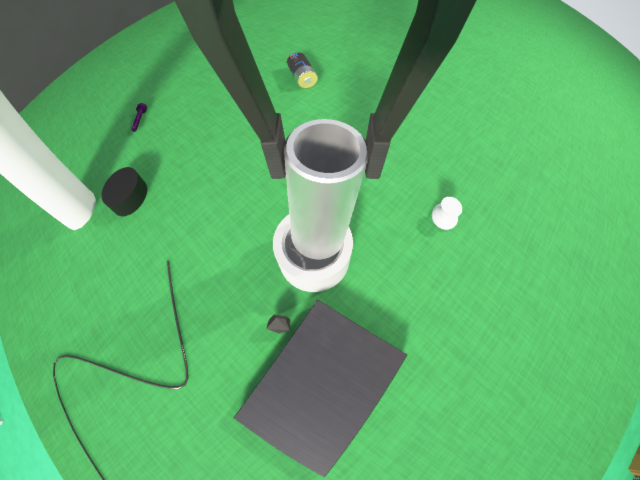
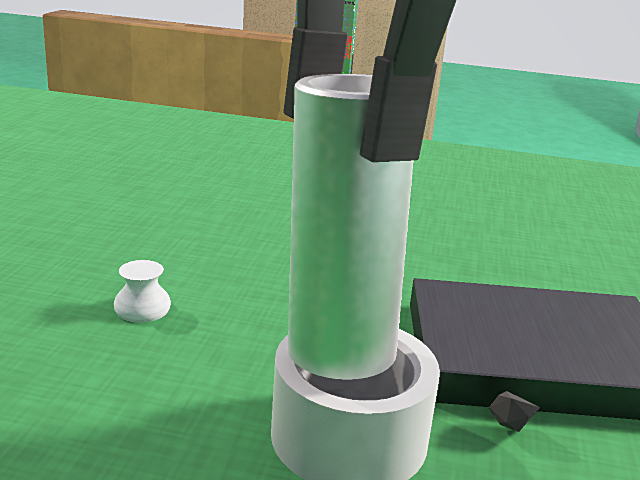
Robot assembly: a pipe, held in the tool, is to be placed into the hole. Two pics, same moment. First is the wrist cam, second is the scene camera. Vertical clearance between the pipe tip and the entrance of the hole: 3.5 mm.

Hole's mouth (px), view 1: (312, 241)
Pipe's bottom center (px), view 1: (318, 234)
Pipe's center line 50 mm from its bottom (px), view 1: (321, 197)
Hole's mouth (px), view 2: (357, 361)
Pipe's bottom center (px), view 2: (342, 349)
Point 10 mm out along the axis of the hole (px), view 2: (360, 336)
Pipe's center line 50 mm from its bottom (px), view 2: (349, 215)
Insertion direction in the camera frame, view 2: [-0.07, 0.91, 0.41]
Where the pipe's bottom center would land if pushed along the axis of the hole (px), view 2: (341, 358)
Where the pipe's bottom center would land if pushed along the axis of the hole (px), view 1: (318, 236)

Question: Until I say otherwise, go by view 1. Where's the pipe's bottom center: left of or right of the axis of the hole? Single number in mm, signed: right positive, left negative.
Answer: +4

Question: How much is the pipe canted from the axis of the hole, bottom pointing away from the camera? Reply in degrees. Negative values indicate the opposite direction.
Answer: 0

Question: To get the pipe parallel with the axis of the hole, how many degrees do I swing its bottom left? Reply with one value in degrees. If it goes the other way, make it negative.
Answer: -4

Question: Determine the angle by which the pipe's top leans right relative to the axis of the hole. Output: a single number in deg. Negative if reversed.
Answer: +4

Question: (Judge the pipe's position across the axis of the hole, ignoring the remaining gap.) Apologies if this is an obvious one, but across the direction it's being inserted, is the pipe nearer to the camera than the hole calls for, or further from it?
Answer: further

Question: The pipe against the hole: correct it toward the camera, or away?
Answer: toward the camera

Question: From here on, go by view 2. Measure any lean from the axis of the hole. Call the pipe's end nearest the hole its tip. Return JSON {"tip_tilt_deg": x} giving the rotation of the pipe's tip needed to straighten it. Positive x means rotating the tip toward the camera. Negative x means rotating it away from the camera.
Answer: {"tip_tilt_deg": -3}

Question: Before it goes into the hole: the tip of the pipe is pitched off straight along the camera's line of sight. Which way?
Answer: Toward the lens
